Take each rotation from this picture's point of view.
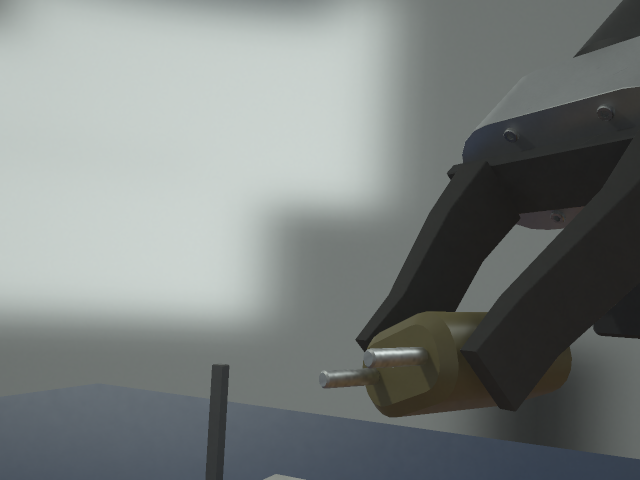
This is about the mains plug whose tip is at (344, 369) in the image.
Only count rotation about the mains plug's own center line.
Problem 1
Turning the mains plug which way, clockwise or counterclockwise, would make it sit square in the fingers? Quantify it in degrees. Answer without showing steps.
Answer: clockwise, 20°
